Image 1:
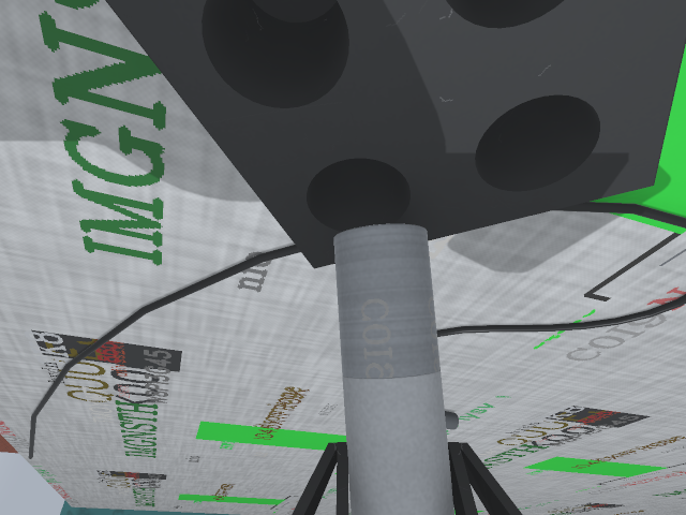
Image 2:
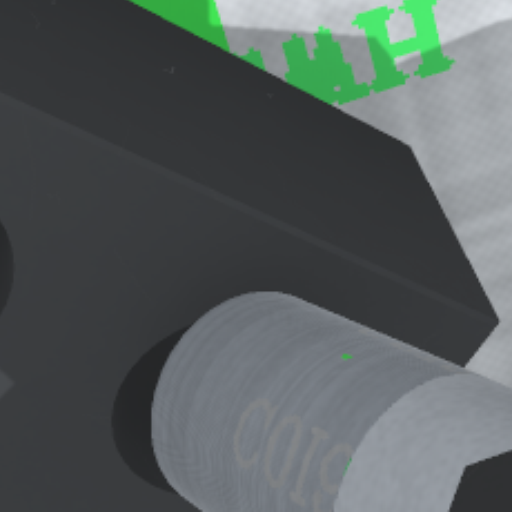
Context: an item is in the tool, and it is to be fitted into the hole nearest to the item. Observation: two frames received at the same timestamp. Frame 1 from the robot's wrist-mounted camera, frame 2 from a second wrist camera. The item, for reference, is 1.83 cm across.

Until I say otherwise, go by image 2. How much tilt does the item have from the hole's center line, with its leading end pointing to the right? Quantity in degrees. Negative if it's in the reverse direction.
-24.2
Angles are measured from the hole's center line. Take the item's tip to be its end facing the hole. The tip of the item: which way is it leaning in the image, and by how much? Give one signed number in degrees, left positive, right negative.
24.2°
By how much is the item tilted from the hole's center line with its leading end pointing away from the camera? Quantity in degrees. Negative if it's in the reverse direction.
16.6
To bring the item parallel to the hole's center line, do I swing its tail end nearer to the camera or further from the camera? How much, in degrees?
16.6 degrees further
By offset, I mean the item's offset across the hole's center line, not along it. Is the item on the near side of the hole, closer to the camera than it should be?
Yes
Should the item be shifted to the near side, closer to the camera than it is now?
No
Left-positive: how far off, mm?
-1.8 mm
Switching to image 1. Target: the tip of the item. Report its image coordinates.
(379, 233)
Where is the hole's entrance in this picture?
(358, 199)
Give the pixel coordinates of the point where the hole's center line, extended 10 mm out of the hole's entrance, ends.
(359, 238)
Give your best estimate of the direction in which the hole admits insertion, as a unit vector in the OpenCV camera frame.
[0.00, -0.79, 0.61]
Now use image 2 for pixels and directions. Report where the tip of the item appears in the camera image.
(248, 398)
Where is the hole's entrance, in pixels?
(229, 408)
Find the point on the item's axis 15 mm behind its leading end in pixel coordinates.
(347, 455)
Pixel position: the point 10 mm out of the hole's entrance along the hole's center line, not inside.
(246, 490)
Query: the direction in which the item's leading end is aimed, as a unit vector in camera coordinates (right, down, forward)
[-0.61, -0.03, 0.79]
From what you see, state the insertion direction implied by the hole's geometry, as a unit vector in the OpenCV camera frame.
[-0.28, -0.40, 0.87]
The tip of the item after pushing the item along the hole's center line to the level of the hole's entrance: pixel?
(238, 356)
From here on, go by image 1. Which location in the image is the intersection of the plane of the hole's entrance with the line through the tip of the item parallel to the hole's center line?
(378, 213)
